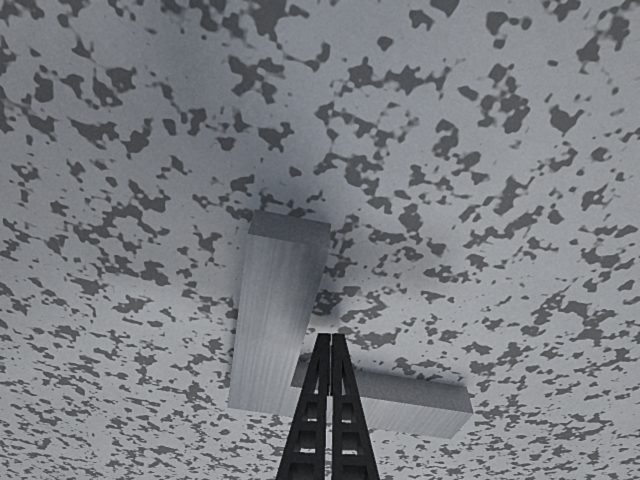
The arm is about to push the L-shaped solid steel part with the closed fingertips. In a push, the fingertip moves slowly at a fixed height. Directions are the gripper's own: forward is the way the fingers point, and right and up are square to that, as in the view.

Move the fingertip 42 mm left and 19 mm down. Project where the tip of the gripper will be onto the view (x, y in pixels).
(218, 368)

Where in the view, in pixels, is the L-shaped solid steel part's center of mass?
(321, 364)

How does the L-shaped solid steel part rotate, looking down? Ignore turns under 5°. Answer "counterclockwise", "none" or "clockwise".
counterclockwise
